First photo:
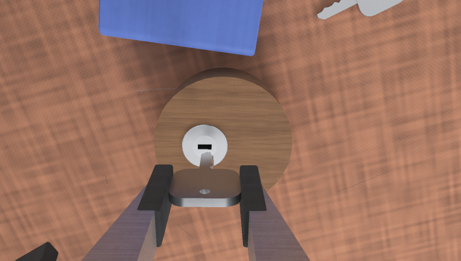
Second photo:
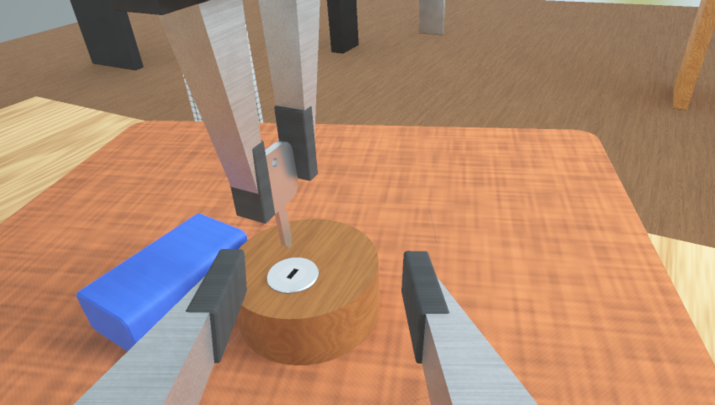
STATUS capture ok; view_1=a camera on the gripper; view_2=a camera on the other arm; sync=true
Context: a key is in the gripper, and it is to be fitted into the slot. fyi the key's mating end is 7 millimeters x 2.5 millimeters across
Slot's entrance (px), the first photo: (204, 146)
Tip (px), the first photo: (208, 154)
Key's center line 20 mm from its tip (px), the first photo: (207, 170)
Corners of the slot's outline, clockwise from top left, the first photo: (197, 144), (211, 144), (211, 149), (197, 149)
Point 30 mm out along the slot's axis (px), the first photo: (201, 170)
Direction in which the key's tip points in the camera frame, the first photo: [-0.03, -0.29, 0.96]
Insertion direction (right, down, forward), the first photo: [-0.02, -0.32, 0.95]
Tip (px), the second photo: (288, 246)
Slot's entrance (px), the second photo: (292, 273)
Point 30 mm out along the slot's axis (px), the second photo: (283, 222)
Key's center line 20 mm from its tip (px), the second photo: (281, 210)
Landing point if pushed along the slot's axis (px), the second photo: (292, 269)
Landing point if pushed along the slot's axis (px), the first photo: (209, 144)
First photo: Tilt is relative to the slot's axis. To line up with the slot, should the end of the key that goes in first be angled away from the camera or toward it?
toward
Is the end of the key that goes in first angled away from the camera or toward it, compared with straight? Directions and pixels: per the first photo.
away
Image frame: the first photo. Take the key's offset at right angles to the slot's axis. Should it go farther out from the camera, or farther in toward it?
Farther out from the camera, 1.8 mm.
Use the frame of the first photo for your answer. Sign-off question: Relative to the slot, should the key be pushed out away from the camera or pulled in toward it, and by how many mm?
Out away from the camera, 1.8 mm
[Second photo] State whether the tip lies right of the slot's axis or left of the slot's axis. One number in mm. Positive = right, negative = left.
+0.4
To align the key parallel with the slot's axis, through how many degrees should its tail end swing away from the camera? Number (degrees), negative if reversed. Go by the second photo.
-1
